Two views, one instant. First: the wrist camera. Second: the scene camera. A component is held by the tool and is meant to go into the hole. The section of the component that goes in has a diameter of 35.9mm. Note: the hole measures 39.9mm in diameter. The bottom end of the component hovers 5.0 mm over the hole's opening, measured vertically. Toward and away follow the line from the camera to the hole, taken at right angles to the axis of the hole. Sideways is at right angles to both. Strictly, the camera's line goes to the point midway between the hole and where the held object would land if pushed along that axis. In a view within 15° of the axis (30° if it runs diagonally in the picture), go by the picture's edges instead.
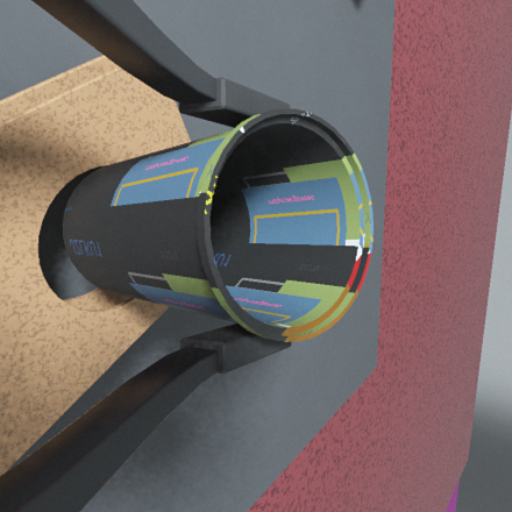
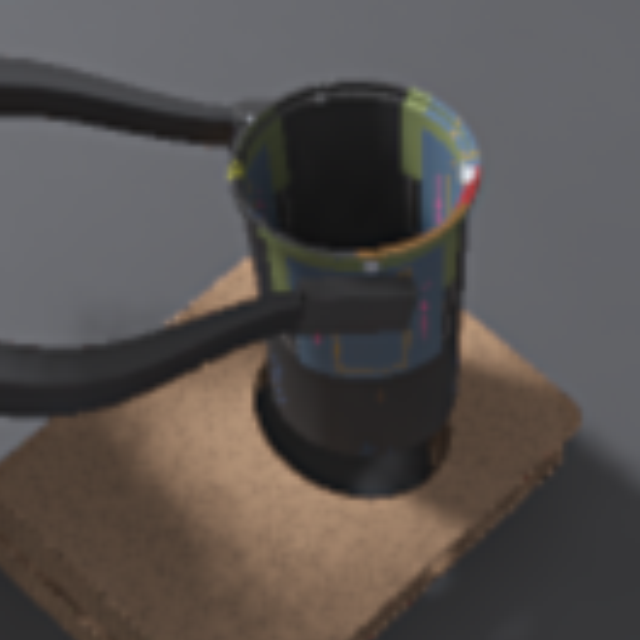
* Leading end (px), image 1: (135, 228)
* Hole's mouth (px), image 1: (113, 238)
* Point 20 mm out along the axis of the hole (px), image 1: (168, 251)
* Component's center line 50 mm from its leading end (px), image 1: (258, 226)
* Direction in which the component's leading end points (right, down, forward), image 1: [-0.81, 0.00, 0.58]
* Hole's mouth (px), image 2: (351, 412)
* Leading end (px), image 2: (364, 383)
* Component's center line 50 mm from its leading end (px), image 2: (355, 214)
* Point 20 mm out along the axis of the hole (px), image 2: (375, 358)
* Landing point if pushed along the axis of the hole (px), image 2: (359, 396)
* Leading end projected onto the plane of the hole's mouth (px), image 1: (122, 225)
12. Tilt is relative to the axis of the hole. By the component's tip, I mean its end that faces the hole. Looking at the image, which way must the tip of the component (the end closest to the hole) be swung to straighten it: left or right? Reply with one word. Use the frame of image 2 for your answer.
left
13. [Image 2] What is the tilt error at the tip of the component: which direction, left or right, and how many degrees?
Right, 15.9°
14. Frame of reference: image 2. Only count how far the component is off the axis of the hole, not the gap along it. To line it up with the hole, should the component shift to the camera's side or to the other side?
the camera's side
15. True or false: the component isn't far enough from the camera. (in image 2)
False
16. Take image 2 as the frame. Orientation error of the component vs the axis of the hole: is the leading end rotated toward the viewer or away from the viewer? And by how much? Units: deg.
Toward, 0.4°
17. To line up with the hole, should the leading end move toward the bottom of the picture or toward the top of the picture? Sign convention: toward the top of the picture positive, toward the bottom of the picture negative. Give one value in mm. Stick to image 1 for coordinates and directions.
-3.9
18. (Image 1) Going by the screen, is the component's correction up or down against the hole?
The correction is down on the screen.
